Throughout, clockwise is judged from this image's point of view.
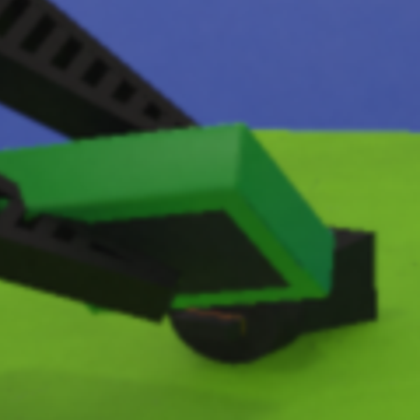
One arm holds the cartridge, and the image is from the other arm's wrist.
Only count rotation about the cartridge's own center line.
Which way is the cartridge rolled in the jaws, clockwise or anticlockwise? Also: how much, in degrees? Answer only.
24.9° anticlockwise
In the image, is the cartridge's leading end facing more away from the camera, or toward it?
toward
